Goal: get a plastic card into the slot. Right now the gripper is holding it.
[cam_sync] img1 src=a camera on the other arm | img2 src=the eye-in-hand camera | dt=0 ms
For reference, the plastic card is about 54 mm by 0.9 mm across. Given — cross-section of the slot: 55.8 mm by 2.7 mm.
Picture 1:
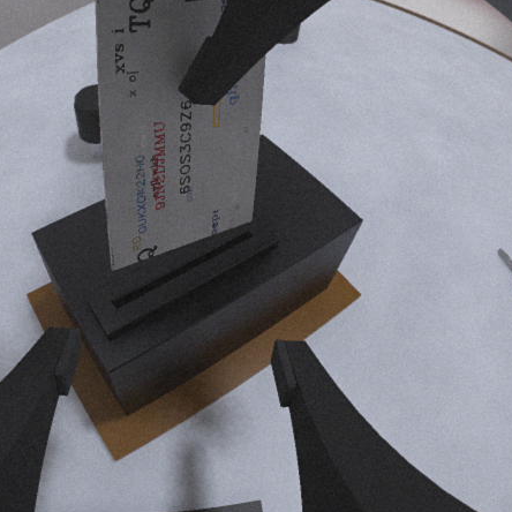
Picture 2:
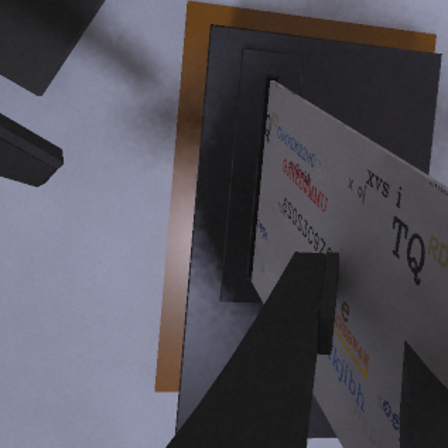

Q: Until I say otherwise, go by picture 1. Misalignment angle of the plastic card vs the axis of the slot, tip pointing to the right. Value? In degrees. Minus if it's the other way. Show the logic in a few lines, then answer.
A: Tip at [188, 243]
50 mm back along its center line: [192, 81]
If it were straight, that would be at [195, 106]
The difference has a component of 4.9 px to the left
At about 4.08 px/mm, that's 4.9 / 4.08 = 1.2 mm
Its tail end leans asin(1.2 / 50) = 1° that way, so its tip points to the right
Final answer: +1
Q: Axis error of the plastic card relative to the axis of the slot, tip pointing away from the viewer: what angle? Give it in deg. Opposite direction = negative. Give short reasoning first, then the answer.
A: If it were straight, the plastic card would be seen about 38° from end-on
It's seen about 59° from end-on
Its tail end leans 59 - 38 = 21° away from the viewer, so its tip points toward the viewer
Final answer: -21
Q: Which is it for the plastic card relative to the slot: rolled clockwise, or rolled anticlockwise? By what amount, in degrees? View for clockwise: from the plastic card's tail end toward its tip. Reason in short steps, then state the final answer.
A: Across its tip, its midline runs from [116, 269] to [248, 221]
Matched to the slot, that would run from [115, 267] to [249, 222]
So it's rolled about 2° anticlockwise
Final answer: 2° anticlockwise
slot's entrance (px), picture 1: [187, 265]
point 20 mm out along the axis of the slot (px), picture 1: [189, 227]
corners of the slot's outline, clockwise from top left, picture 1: [113, 301], [248, 229], [253, 234], [116, 307]
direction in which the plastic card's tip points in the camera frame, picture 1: [-0.02, 0.84, 0.54]
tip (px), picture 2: [262, 185]
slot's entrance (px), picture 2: [262, 178]
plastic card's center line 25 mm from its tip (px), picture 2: [295, 226]
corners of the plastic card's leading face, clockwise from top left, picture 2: [269, 85], [273, 85], [255, 276], [251, 276]
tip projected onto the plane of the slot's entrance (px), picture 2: [262, 179]
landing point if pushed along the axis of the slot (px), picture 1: [187, 265]
